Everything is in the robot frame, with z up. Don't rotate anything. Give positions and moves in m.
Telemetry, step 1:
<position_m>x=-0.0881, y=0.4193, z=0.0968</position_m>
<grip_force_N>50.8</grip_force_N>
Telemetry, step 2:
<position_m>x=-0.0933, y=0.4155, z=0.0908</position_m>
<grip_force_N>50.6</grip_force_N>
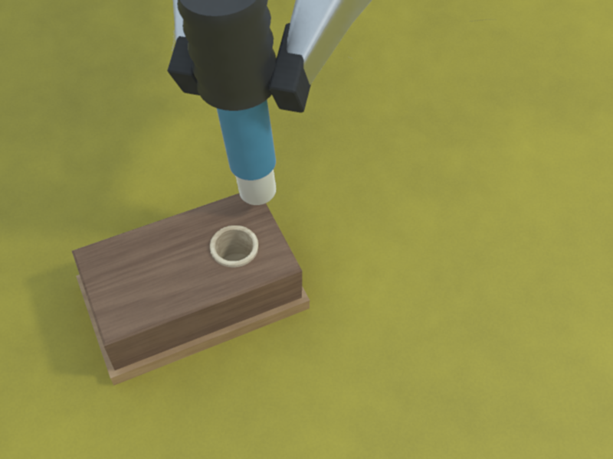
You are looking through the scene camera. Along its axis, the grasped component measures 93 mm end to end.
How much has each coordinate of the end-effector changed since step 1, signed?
x=-0.0052, y=-0.0038, z=-0.0060

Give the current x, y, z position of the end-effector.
x=-0.0933, y=0.4155, z=0.0908

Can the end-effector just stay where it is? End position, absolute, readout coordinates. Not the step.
x=-0.0933, y=0.4155, z=0.0908
